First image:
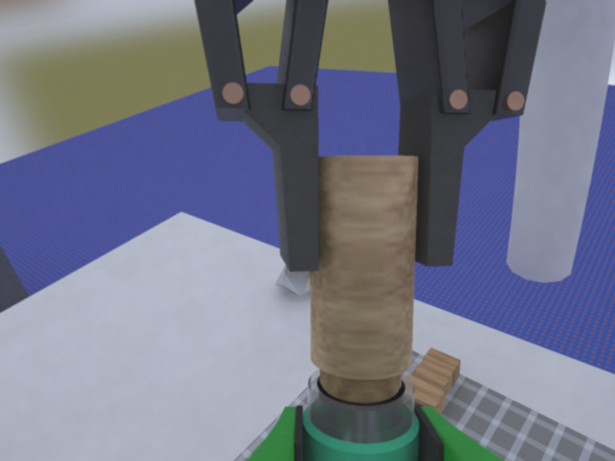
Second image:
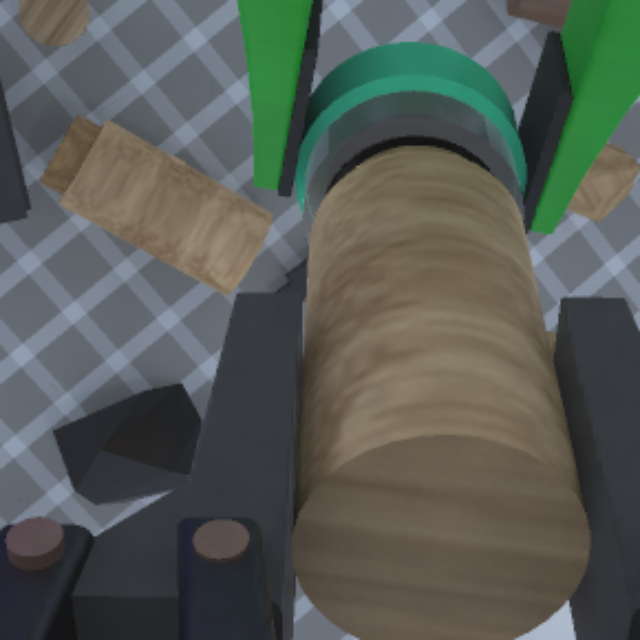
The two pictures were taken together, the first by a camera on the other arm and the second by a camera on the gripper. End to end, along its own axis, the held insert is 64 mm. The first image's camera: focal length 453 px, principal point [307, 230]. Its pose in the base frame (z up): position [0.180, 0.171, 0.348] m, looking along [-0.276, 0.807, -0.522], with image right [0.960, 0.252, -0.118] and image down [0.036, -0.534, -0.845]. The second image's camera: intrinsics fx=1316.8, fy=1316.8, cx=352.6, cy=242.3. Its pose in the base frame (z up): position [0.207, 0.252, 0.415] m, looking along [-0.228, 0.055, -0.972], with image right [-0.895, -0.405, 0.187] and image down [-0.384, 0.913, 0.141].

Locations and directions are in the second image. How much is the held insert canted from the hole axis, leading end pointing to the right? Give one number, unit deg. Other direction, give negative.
0

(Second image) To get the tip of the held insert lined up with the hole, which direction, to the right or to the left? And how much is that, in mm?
0.3 mm left
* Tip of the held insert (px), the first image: [360, 383]
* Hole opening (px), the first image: [360, 383]
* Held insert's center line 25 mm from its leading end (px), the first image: [361, 298]
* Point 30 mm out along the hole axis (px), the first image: [362, 280]
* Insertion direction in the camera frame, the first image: [0.00, 0.99, 0.13]
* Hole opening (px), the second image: [413, 218]
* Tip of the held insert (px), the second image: [415, 216]
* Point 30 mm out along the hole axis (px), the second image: [422, 346]
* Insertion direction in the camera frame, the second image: [0.00, -0.52, 0.86]
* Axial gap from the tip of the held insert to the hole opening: 0.2 mm
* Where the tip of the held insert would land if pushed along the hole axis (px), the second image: [414, 216]
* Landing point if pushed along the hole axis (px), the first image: [360, 384]
